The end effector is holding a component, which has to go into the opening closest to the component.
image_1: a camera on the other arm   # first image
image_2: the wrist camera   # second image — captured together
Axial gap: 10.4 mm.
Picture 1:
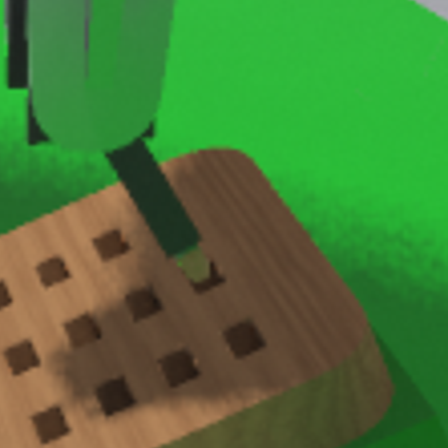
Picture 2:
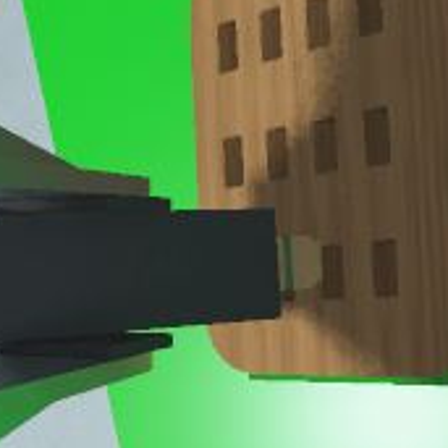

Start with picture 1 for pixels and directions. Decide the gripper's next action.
Tilt the component's tail end 7° right, pivoting on its tip. Shift the component 2 mm right and 1 mm toward the camera. Then push it straight in.

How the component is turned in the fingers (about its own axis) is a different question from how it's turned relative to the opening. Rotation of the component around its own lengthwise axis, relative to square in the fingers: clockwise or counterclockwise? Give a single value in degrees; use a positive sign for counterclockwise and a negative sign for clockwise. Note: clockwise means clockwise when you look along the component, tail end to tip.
+4

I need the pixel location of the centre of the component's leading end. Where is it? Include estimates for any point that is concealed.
[198, 271]

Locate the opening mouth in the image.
[242, 337]

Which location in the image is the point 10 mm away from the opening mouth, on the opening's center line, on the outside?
[215, 273]

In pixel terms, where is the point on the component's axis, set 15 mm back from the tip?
[143, 179]

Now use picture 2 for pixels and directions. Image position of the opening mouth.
[382, 268]

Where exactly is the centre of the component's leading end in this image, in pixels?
[315, 261]

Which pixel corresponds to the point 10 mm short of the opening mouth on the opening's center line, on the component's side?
[329, 270]

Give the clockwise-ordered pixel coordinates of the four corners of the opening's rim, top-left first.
[368, 241], [393, 239], [396, 296], [371, 297]

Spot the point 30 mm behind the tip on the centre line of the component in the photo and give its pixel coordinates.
[103, 272]

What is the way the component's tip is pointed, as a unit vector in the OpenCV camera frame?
[0.85, -0.03, 0.53]

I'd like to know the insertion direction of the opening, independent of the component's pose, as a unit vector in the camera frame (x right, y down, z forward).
[0.78, 0.00, 0.62]

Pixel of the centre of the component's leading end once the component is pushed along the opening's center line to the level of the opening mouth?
[371, 260]

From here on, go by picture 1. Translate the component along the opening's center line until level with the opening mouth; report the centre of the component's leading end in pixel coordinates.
[227, 338]

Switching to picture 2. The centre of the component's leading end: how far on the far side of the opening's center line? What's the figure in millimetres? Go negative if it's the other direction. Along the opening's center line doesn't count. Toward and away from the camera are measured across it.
+2

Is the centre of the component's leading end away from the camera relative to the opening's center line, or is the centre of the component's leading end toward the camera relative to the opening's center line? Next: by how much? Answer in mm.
Away, 2 mm
